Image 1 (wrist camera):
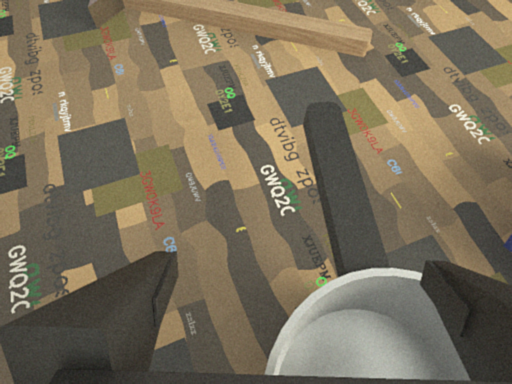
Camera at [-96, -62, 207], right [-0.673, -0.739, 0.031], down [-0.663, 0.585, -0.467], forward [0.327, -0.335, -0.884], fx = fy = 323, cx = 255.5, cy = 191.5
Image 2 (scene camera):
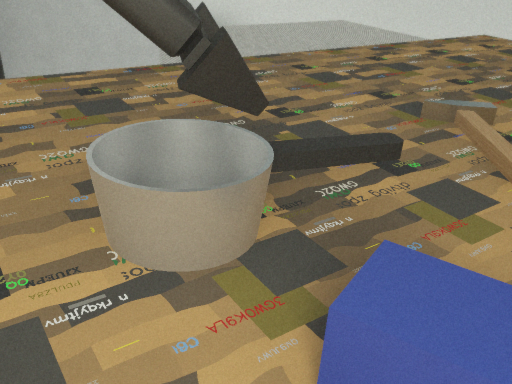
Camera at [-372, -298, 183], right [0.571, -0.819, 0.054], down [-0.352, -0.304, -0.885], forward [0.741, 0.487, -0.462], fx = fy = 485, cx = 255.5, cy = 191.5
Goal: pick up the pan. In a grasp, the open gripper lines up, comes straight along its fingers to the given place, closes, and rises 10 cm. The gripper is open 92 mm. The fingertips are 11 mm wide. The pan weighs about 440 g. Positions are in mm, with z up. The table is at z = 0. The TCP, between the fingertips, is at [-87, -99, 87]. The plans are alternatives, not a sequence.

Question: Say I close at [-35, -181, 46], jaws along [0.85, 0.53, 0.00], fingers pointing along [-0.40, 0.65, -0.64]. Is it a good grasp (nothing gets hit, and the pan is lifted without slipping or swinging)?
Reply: No

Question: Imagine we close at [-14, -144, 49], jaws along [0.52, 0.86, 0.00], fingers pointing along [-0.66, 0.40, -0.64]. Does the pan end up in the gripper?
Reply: No
